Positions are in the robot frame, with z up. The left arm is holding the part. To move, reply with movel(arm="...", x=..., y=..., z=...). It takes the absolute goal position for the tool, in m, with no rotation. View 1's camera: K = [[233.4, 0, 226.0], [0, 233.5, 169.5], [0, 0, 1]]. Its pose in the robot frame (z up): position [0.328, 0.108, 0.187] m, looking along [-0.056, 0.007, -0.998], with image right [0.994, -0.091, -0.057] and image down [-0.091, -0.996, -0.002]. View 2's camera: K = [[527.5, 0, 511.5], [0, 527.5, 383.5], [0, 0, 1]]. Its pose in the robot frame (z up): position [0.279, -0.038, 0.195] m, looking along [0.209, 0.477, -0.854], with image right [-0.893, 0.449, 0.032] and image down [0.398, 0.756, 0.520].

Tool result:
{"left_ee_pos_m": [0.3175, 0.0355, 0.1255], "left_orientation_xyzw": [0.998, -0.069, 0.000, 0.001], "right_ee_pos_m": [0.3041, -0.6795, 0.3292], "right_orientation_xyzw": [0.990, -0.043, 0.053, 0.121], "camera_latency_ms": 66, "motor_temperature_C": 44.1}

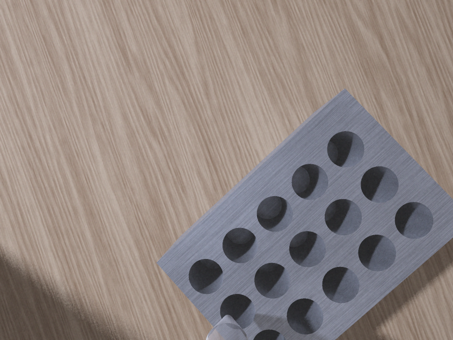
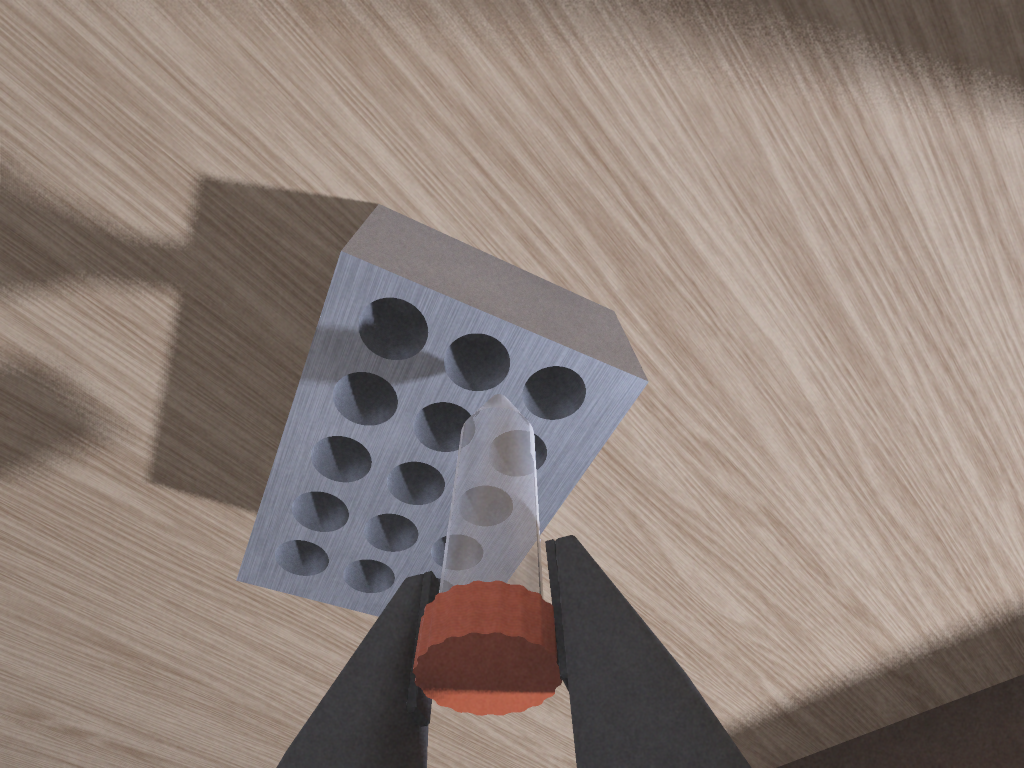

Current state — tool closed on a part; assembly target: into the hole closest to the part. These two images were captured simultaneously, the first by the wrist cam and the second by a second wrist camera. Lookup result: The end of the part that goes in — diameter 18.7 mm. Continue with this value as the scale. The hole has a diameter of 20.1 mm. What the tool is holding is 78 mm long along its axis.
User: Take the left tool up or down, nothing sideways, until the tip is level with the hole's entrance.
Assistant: movel(arm="left", x=0.3175, y=0.0355, z=0.1096)

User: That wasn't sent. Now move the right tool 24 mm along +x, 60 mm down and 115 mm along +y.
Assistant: movel(arm="right", x=0.3281, y=-0.5645, z=0.2692)

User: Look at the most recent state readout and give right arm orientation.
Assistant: [0.990, -0.043, 0.053, 0.121]
